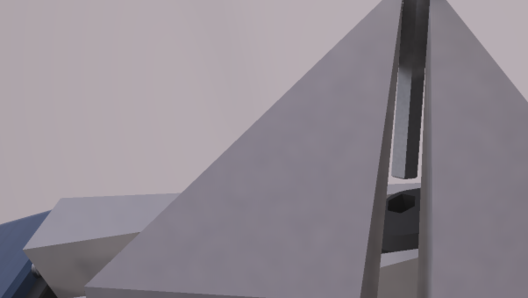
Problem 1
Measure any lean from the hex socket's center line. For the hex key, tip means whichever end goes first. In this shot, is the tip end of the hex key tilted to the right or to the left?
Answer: It's tilted to the left.
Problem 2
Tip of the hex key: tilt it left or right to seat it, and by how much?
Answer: Right by 18°
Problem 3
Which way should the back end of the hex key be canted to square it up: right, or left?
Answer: It should be canted left.
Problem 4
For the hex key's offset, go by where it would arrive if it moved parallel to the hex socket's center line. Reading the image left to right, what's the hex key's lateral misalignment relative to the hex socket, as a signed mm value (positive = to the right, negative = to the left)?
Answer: +2.2 mm
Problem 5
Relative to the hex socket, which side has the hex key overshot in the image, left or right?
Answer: Right
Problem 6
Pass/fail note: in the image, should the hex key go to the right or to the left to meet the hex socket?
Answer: To the left
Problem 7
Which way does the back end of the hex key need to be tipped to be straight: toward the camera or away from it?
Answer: The back end needs to be tipped toward the camera.
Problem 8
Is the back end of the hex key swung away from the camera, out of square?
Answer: Yes
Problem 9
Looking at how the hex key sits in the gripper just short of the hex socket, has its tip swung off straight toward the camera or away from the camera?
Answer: Its tip has swung 17° toward the camera.
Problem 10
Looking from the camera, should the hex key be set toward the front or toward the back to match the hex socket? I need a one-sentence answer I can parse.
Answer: It should be set toward the back.
